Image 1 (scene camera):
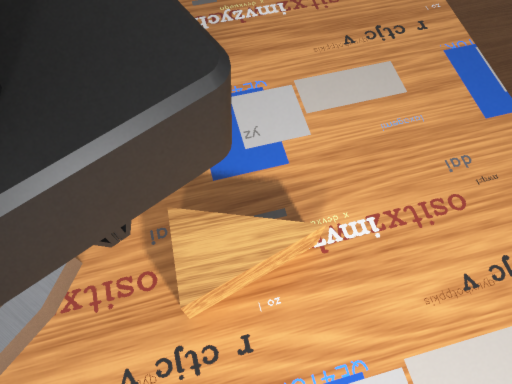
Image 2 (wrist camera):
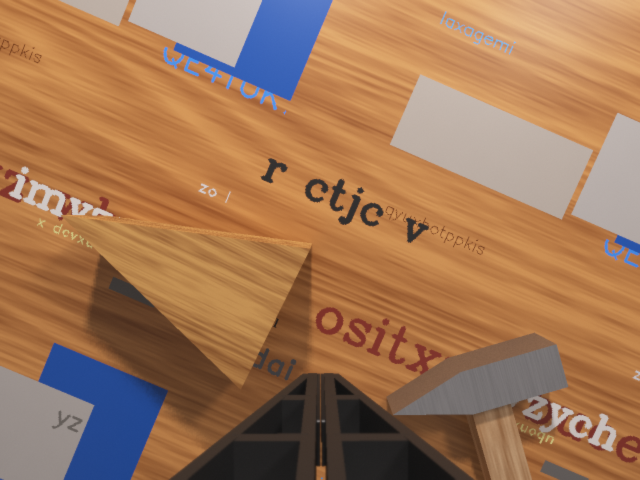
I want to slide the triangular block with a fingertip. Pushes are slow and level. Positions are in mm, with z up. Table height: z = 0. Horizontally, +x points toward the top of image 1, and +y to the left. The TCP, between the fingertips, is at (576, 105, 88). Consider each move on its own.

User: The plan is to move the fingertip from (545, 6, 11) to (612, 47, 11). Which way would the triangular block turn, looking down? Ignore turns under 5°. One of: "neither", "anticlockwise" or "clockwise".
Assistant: anticlockwise

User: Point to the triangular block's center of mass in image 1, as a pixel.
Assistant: (227, 254)

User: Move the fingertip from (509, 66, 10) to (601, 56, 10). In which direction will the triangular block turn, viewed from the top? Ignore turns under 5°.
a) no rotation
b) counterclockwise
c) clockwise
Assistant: c

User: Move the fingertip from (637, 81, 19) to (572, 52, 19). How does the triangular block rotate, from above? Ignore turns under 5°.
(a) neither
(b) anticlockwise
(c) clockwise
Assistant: b

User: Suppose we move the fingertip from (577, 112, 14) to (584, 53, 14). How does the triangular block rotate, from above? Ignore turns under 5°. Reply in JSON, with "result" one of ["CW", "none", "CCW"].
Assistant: {"result": "none"}
